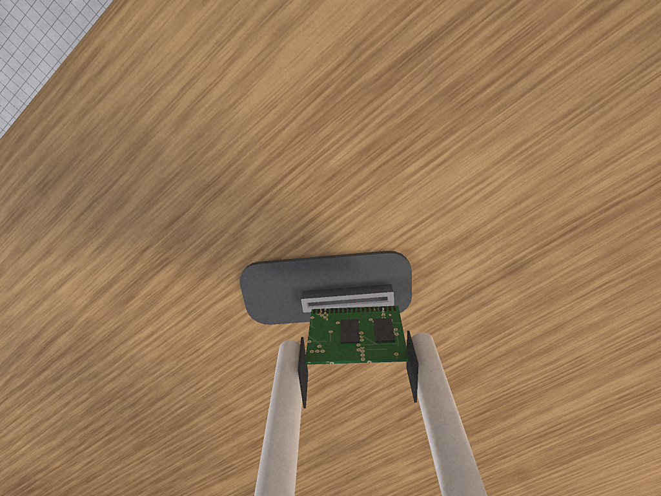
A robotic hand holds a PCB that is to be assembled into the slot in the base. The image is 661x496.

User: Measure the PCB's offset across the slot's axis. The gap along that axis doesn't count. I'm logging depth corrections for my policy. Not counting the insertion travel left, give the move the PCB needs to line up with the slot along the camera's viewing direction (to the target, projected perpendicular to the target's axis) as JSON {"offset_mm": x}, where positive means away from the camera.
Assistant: {"offset_mm": 8}
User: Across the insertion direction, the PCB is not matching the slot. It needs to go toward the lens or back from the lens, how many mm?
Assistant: Back from the lens, 8 mm.
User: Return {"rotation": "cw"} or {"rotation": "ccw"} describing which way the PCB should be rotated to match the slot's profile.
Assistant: {"rotation": "ccw"}
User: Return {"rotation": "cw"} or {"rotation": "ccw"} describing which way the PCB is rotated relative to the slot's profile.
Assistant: {"rotation": "cw"}
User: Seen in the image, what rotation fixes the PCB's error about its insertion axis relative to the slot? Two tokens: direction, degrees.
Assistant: anticlockwise 2
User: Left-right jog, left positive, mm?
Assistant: 3 mm
